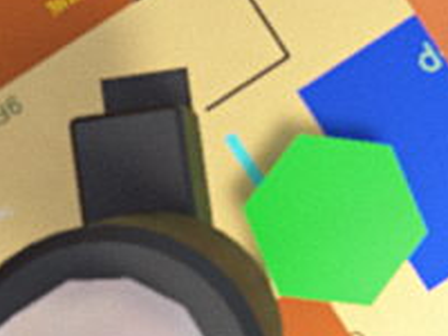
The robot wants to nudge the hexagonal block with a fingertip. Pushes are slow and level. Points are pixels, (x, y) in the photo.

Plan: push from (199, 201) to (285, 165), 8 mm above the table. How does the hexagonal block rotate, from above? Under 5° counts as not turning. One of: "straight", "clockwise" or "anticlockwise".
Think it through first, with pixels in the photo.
In the photo, it goes mostly right.
The center of mass is at (334, 218).
The push's line passes above the center of mass.
Pushing right, above the center of mass, turns it clockwise.
Answer: clockwise
